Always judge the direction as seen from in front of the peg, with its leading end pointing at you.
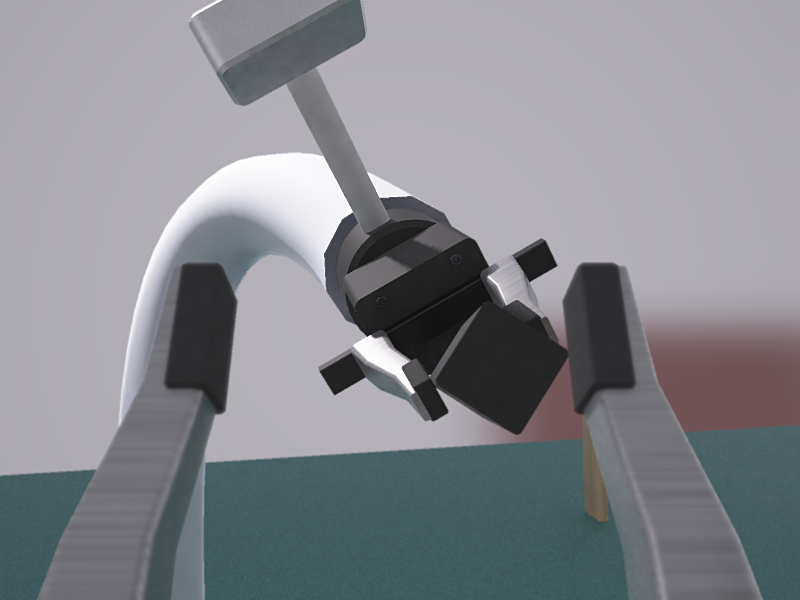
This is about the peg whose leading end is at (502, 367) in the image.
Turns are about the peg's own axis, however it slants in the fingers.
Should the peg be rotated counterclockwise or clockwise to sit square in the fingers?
clockwise
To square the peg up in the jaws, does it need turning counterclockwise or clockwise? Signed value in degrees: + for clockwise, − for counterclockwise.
27
